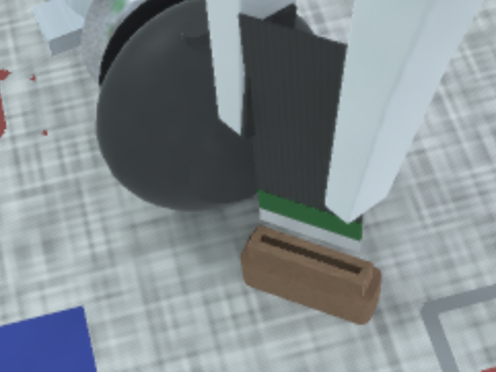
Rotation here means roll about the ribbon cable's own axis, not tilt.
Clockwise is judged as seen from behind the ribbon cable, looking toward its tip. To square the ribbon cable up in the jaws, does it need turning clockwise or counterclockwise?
clockwise
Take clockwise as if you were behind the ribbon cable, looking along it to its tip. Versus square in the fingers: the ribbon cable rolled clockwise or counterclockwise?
counterclockwise
